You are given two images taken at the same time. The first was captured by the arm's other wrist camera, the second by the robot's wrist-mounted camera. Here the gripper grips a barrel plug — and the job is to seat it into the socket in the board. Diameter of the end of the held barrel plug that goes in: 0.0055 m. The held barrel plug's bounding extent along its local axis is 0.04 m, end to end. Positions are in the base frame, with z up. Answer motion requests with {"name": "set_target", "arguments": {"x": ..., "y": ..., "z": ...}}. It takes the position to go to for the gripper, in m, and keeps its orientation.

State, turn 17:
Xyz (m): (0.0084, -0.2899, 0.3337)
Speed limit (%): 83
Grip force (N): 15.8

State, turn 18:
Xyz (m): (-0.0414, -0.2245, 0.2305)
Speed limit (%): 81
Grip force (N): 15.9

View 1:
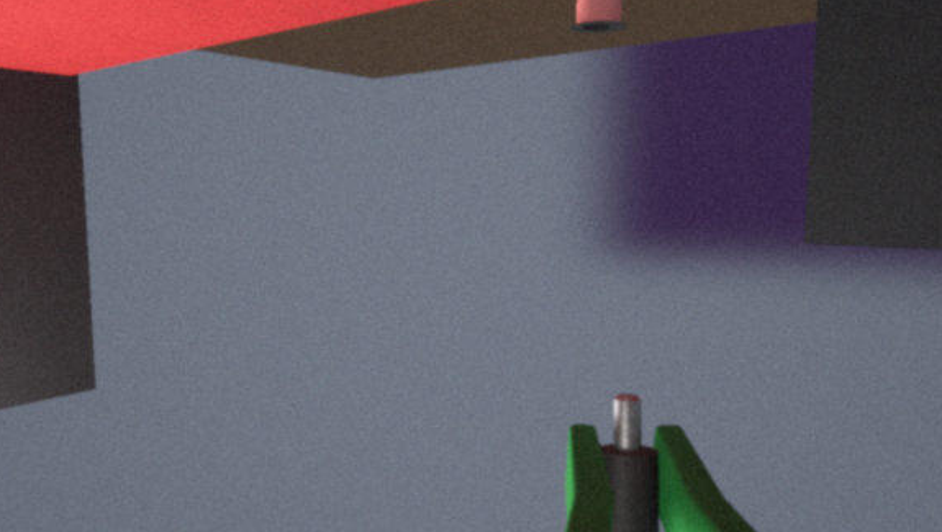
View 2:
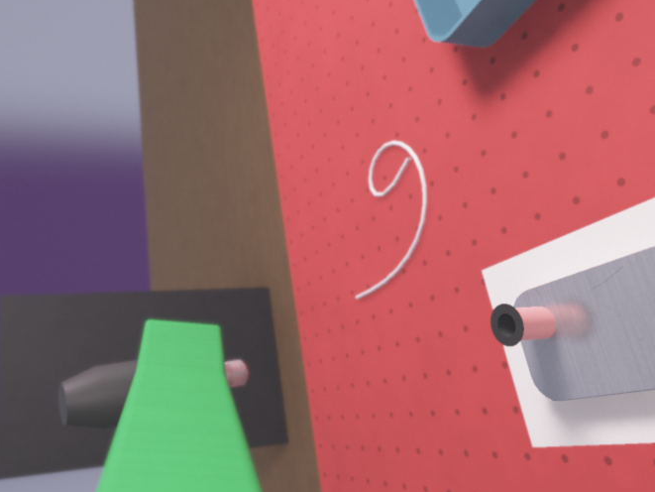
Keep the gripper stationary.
{"name": "set_target", "arguments": {"x": -0.0414, "y": -0.2245, "z": 0.2305}}
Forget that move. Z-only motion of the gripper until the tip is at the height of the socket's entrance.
{"name": "set_target", "arguments": {"x": -0.0414, "y": -0.2245, "z": 0.1578}}
